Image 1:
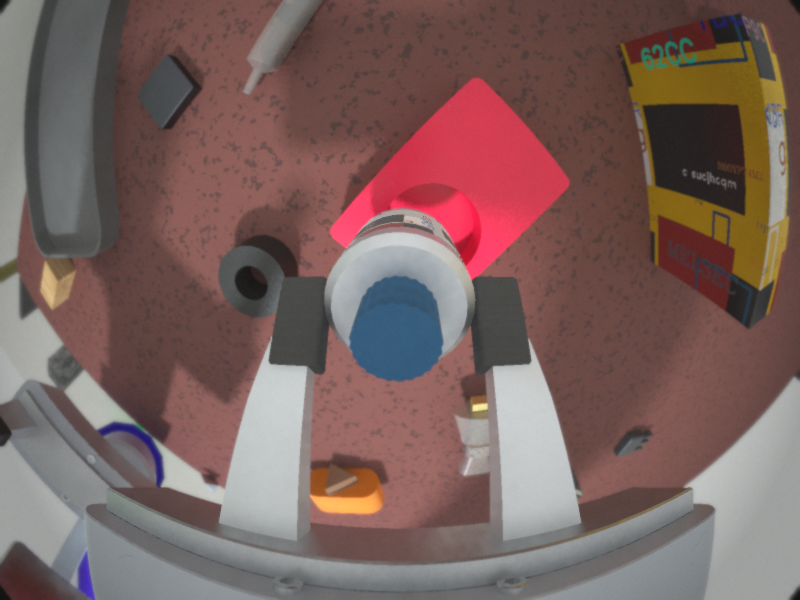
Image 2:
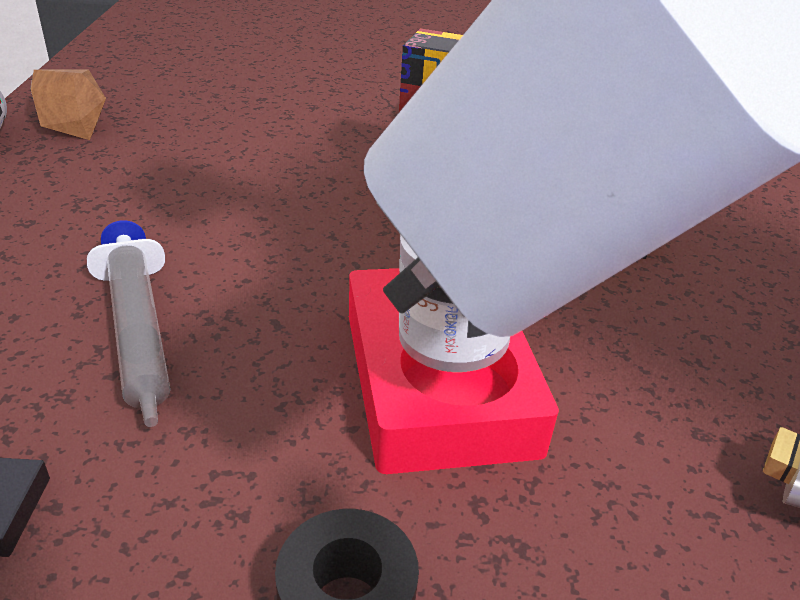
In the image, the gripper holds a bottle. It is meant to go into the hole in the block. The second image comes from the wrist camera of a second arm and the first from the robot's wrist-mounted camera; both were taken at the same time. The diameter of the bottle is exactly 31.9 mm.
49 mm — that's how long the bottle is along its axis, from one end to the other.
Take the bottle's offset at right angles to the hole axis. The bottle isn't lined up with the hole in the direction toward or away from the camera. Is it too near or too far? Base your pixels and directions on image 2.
Too near
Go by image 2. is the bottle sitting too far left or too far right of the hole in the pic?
too far left
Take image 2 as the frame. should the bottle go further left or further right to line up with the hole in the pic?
further right
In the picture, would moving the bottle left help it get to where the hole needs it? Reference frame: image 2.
No
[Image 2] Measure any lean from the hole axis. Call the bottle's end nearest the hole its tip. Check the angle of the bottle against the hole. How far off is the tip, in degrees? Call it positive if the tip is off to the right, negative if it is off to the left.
+3°
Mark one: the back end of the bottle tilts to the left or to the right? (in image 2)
left
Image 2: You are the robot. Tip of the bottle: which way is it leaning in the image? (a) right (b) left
a
